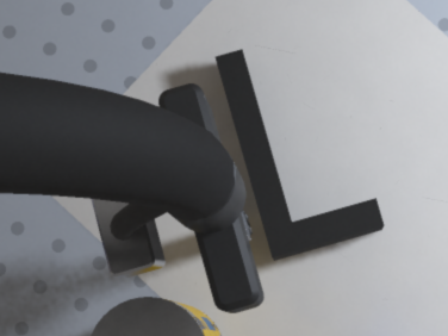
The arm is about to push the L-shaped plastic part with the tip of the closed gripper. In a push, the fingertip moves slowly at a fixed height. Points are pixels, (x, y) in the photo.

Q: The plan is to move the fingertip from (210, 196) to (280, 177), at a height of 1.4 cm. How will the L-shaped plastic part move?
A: It slides along with almost no turn.
